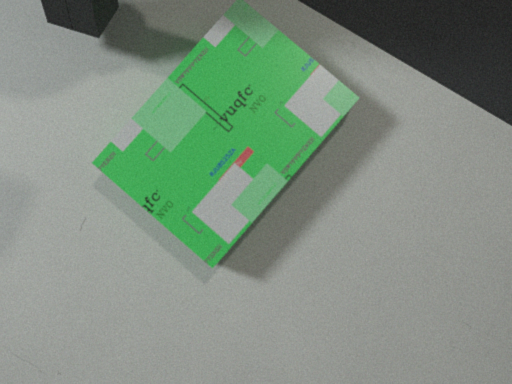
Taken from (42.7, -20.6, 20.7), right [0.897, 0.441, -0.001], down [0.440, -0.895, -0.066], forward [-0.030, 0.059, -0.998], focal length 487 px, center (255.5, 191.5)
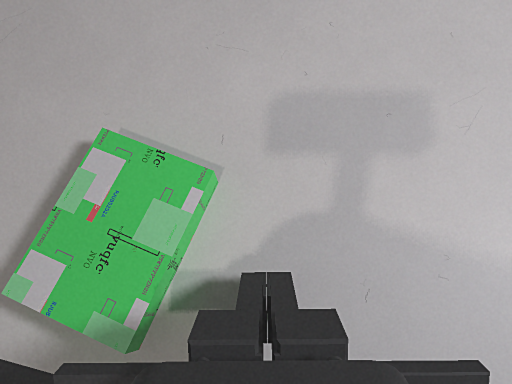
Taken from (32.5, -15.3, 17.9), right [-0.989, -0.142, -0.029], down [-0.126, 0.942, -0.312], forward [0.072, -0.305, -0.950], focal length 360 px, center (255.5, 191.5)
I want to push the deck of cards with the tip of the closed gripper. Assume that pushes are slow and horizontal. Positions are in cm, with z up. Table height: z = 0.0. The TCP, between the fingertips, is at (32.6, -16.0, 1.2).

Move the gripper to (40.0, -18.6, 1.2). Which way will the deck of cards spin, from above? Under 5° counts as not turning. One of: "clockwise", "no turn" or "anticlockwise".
anticlockwise

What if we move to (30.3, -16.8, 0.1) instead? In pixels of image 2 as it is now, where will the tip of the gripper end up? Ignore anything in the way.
(316, 284)

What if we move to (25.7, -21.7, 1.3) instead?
(425, 193)

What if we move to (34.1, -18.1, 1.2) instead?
(241, 242)
